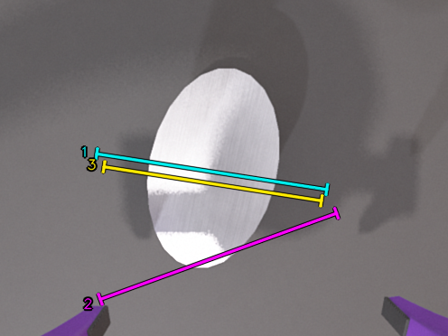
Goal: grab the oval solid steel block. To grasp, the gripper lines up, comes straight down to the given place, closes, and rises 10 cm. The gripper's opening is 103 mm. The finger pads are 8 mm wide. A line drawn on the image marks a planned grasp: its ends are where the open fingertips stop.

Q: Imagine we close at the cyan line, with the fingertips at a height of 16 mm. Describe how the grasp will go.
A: It's held firmly, and lifts cleanly.
